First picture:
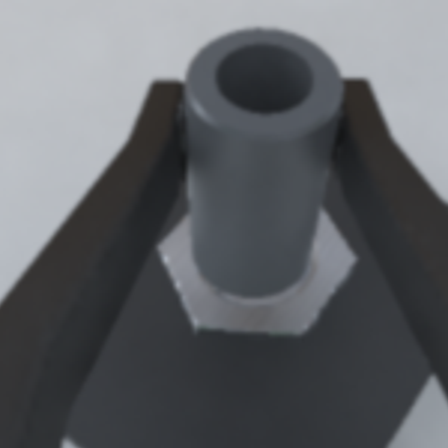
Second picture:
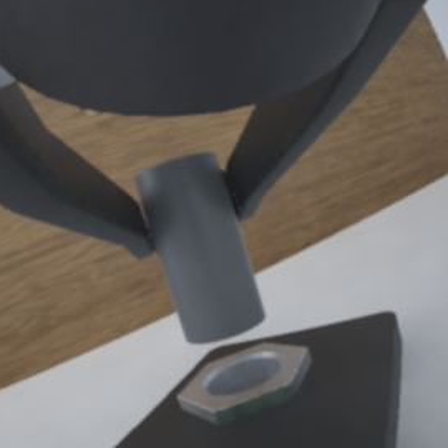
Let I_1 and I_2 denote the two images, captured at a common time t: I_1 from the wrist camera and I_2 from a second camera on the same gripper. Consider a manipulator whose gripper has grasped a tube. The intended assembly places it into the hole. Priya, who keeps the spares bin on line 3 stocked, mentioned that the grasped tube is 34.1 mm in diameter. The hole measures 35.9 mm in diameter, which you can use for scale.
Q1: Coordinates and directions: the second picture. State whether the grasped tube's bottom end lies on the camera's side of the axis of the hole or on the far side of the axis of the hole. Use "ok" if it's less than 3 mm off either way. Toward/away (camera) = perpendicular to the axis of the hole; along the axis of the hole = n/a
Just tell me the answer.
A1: Camera's side
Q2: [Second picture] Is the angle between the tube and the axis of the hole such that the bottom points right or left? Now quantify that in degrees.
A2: Left, 3 deg
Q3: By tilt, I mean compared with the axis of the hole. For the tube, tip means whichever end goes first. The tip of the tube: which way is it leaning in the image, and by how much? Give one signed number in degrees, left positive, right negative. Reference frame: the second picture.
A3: 3°
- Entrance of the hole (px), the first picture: (256, 253)
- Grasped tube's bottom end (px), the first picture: (251, 246)
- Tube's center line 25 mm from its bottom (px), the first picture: (255, 195)
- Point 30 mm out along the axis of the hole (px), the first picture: (256, 200)
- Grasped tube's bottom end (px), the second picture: (225, 326)
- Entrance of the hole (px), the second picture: (242, 372)
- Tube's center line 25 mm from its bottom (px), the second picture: (207, 268)
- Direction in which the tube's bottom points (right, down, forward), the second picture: [0.31, 0.95, 0.06]
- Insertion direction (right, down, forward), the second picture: [0.35, 0.93, 0.07]
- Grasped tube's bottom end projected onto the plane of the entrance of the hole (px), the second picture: (246, 384)
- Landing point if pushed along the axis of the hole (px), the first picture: (252, 291)
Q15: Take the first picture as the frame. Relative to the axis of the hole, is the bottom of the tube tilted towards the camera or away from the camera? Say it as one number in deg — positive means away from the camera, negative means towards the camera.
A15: 0
